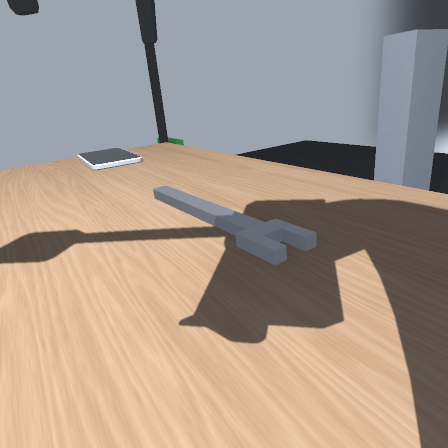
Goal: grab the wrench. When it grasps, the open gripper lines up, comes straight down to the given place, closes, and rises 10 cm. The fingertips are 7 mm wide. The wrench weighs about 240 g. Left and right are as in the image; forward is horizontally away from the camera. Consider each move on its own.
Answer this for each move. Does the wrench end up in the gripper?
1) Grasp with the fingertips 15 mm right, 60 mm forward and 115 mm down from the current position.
No.
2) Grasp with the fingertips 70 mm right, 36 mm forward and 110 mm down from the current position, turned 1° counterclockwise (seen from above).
No.
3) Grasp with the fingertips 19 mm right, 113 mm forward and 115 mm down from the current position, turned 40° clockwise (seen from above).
No.
